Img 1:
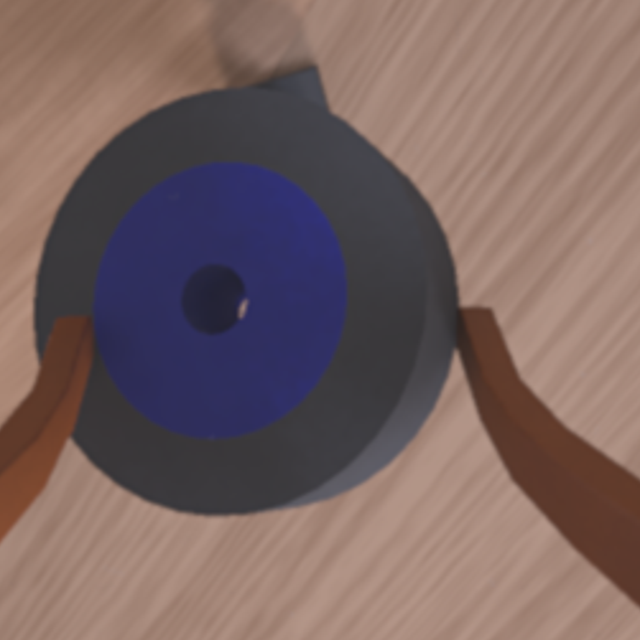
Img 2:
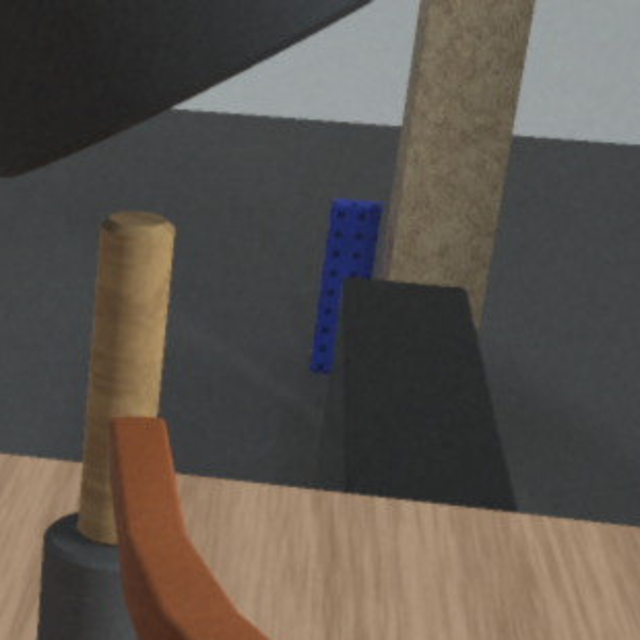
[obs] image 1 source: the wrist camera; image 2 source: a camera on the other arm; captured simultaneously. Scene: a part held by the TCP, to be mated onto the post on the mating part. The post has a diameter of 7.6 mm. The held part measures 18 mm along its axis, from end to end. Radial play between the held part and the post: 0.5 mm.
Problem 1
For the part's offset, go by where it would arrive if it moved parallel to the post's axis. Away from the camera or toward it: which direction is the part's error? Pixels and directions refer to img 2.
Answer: Away from the camera.
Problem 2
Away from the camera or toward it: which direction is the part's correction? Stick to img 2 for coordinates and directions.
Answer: Toward the camera.
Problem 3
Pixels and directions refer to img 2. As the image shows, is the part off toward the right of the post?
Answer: Yes
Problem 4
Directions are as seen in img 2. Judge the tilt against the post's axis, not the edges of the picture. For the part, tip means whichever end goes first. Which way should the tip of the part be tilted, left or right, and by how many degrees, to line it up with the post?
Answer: Left, 31 degrees
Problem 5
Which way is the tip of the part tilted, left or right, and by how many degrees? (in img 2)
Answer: Right, 31 degrees
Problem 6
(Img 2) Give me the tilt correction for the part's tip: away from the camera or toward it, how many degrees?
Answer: Away from the camera, 6°
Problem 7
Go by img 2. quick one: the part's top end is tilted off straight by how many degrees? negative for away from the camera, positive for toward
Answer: -6°
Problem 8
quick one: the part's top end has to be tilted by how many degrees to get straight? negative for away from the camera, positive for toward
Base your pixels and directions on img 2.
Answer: +6°
